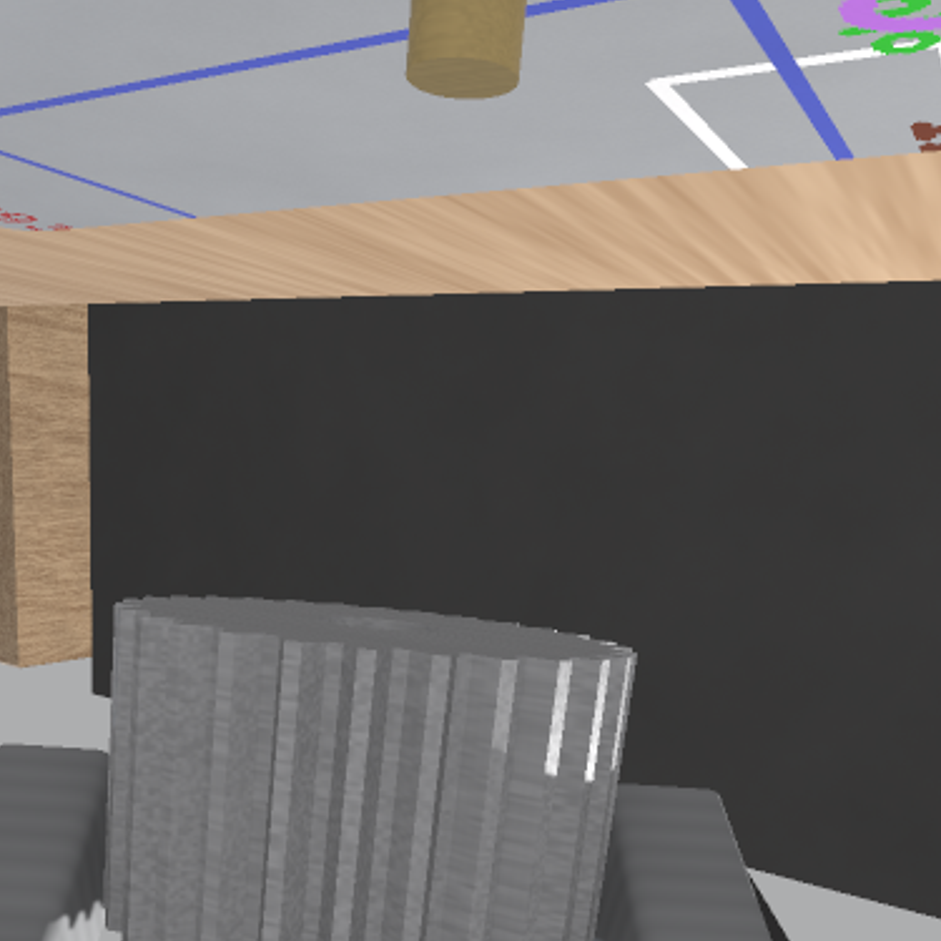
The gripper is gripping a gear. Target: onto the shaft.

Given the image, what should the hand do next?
Tilt the gear's rear end 4.5 degrees away from the camera, pivoting on its leading end. Shift the gear 2.5 mm right and 0.9 mm away from the camera. Then push it straight on.
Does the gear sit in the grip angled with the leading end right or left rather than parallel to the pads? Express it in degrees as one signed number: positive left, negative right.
-1.4
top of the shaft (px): [462, 79]
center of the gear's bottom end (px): [376, 623]
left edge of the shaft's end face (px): [405, 75]
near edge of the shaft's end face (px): [465, 57]
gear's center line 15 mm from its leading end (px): [355, 847]
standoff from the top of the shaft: 30.5 mm
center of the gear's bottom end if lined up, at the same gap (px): [416, 624]
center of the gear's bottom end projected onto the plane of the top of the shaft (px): [416, 70]
